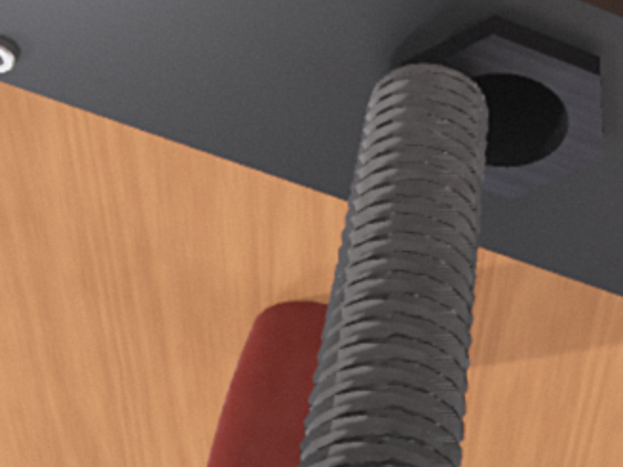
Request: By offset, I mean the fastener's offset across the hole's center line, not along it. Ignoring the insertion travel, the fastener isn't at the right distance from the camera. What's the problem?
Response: It's too close to the camera.
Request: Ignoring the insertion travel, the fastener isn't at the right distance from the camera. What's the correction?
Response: Move it farther from the camera.
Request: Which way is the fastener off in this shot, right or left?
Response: It's off to the left.
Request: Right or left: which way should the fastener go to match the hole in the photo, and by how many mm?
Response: Right, 10.0 mm
